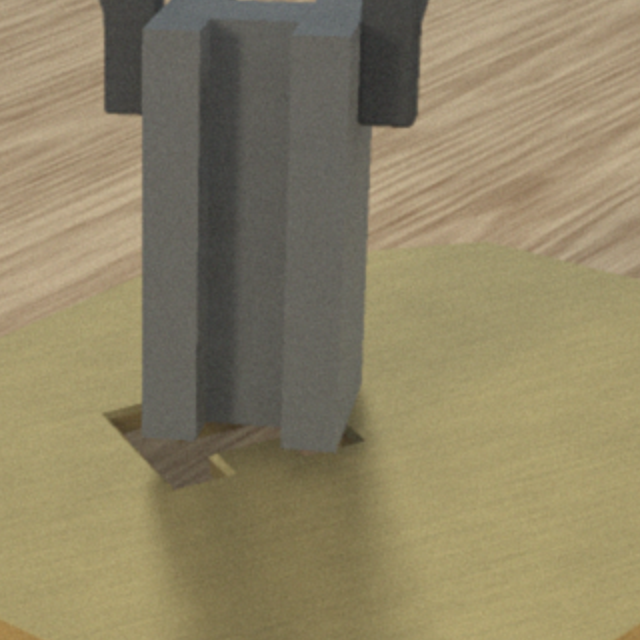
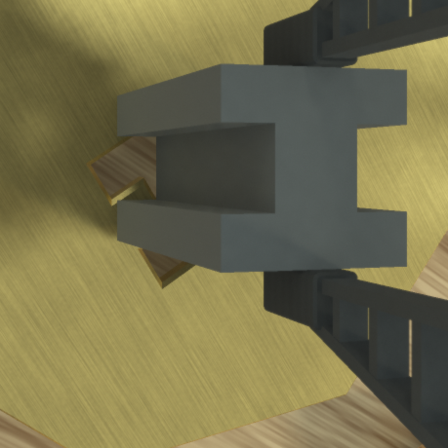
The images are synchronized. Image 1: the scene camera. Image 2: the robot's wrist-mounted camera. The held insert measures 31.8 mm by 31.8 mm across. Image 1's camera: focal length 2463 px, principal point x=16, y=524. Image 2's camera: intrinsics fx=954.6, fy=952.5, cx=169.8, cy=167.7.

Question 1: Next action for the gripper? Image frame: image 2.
Swing the held insert's tail end 3.5° toward the bottom of the picture and 5.4° to the far side, pivoting on its tip. Twist it 32.8° counterclockwise, as seen from its tail end. Shift the held insert 4 mm toward the bottom of the picture and 2 mm to the far side. Then guide it straight in.
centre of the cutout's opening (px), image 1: x=229, y=426
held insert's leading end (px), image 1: x=254, y=409
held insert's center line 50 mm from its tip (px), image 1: x=260, y=118
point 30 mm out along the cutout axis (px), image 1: x=215, y=261
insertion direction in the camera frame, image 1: [0.12, 0.88, 0.45]
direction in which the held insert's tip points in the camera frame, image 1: [0.02, 0.91, 0.41]
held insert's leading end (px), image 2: x=186, y=168
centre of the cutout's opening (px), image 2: x=185, y=185
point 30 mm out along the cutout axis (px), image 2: x=242, y=200
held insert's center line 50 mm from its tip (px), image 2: x=273, y=168
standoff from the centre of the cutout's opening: 3 mm
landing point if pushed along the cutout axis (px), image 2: x=181, y=167
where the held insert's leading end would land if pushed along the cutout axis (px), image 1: x=255, y=424

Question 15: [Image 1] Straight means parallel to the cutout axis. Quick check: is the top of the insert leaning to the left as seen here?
No.

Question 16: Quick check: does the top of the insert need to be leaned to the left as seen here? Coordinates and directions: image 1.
Yes.

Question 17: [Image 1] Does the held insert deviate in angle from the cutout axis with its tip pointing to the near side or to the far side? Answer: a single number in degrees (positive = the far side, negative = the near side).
-3.5

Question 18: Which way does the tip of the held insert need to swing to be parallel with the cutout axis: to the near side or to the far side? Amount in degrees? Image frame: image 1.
far side, 3.5°
